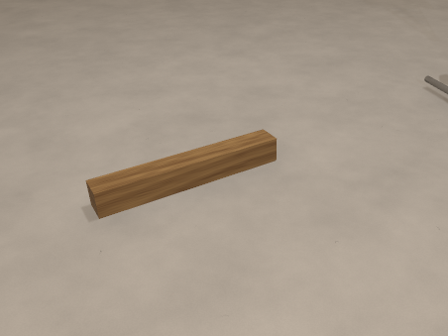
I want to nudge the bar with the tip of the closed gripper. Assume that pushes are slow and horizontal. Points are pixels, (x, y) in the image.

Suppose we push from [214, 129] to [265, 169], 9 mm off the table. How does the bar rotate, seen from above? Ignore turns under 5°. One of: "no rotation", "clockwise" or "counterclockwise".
clockwise
